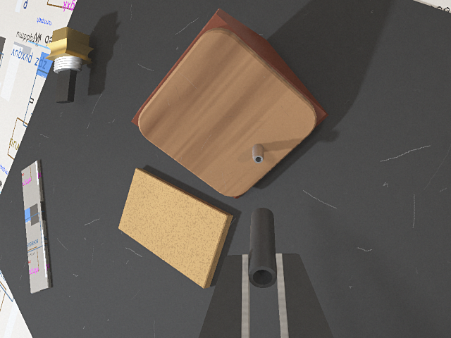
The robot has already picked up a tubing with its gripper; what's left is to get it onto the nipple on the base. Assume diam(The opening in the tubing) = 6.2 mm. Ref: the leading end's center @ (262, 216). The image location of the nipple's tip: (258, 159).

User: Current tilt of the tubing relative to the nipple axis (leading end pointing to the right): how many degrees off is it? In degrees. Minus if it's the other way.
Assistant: 1

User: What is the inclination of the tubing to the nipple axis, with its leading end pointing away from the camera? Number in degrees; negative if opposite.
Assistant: 4

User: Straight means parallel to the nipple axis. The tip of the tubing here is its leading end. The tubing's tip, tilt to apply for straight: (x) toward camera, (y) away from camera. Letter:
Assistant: x

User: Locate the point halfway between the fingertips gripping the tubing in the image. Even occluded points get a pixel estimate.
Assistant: (262, 259)

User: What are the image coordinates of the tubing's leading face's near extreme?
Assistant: (262, 207)

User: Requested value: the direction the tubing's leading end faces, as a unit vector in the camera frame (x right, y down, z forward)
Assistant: [0.08, -0.45, 0.89]

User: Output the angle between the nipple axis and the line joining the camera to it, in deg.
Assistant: 29°

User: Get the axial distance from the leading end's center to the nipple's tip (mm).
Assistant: 48.1 mm

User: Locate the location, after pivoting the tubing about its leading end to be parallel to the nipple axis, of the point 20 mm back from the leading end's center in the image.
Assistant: (263, 251)

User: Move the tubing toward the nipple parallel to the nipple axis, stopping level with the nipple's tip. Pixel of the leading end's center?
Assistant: (260, 158)
